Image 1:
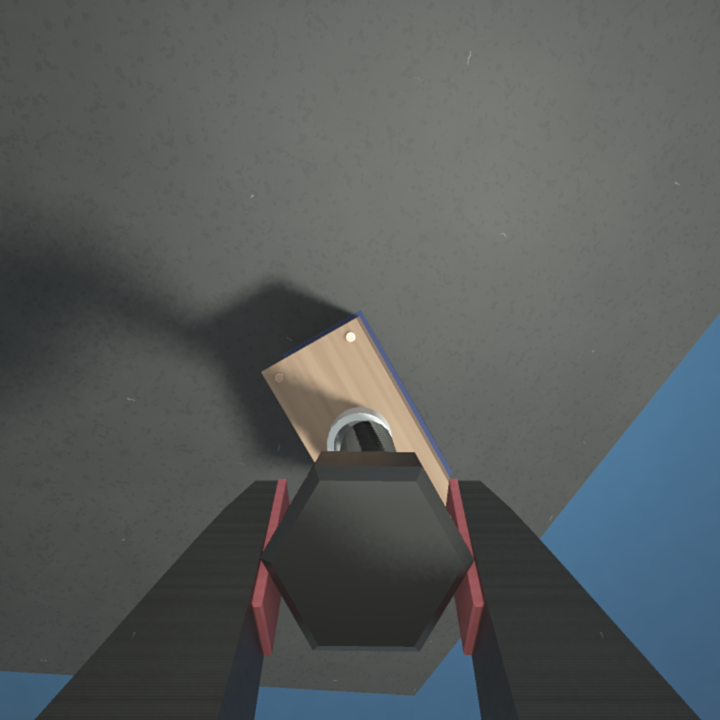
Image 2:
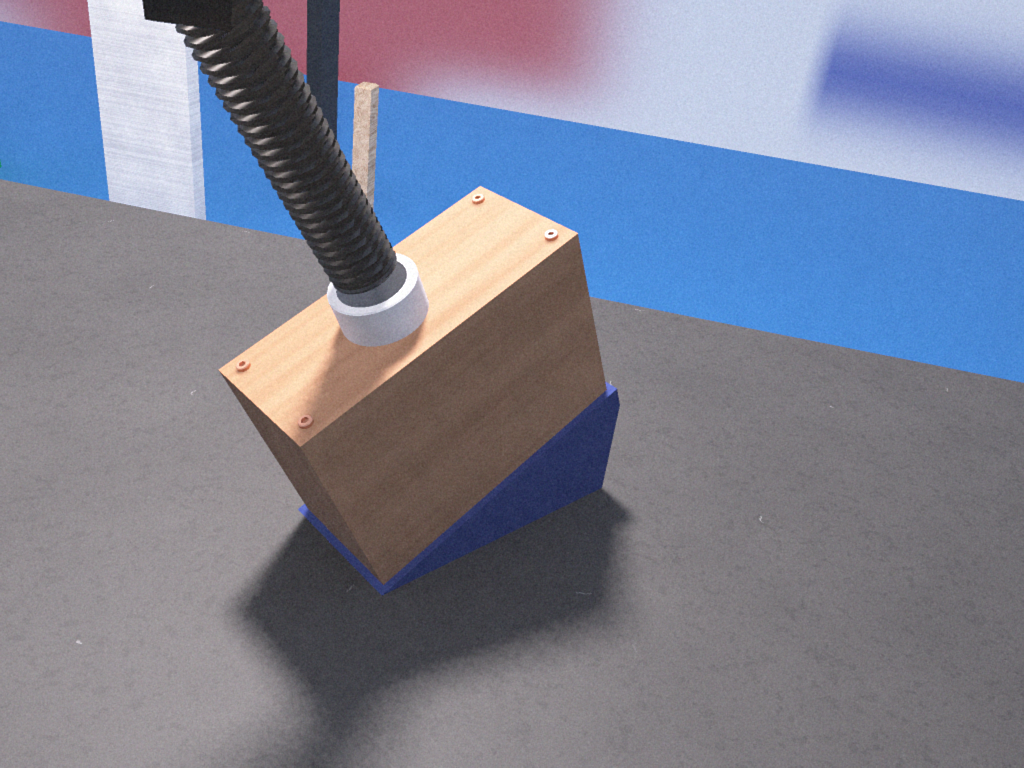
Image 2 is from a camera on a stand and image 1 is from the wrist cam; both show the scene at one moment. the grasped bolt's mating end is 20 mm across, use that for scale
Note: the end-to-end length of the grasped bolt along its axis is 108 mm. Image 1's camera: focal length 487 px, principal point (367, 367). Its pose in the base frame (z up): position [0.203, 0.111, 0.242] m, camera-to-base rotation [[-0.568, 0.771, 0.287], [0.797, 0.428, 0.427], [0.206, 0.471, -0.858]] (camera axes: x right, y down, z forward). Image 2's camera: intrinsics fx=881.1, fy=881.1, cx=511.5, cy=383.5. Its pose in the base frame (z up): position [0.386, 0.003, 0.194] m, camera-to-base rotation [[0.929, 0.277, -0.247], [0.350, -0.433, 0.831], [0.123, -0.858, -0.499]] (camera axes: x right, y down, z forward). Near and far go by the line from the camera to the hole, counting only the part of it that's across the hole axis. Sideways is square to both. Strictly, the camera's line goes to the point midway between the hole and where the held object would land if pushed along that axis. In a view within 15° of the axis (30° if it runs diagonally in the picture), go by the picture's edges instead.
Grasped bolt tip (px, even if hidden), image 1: (367, 445)
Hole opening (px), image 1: (359, 445)
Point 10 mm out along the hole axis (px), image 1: (359, 453)
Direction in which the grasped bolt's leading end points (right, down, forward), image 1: [0.00, -0.02, 1.00]
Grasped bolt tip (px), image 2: (365, 271)
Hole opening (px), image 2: (371, 282)
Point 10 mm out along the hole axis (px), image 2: (359, 253)
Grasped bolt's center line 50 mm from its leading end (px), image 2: (277, 115)
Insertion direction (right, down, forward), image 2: [0.20, 0.67, 0.72]
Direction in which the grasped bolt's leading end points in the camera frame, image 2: [0.29, 0.64, 0.71]
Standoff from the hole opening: 1.9 mm
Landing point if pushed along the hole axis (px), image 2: (367, 276)
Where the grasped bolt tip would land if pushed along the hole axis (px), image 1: (367, 443)
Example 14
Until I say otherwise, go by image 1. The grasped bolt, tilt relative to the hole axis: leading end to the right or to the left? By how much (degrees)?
0°
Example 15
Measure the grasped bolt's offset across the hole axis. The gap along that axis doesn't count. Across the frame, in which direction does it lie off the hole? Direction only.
right
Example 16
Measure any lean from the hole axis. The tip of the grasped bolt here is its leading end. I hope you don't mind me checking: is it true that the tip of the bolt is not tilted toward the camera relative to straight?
Yes
